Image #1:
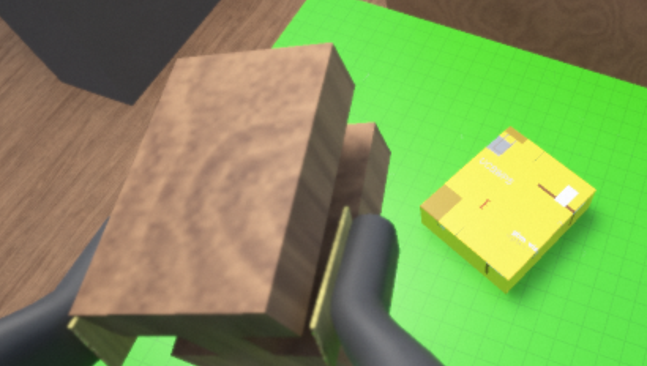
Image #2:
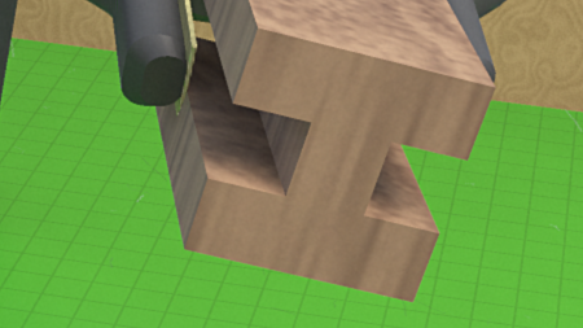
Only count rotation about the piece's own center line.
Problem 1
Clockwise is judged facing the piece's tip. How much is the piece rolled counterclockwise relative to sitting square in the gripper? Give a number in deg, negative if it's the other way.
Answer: -9
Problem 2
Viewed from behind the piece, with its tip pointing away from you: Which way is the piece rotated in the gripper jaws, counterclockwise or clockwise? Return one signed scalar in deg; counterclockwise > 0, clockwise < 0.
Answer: 9
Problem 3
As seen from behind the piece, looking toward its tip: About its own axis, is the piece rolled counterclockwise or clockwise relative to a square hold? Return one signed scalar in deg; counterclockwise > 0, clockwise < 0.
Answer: 9
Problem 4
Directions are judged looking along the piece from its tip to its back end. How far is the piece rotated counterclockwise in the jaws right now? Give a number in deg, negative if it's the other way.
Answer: -9
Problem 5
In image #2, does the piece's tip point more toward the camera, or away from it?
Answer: Toward
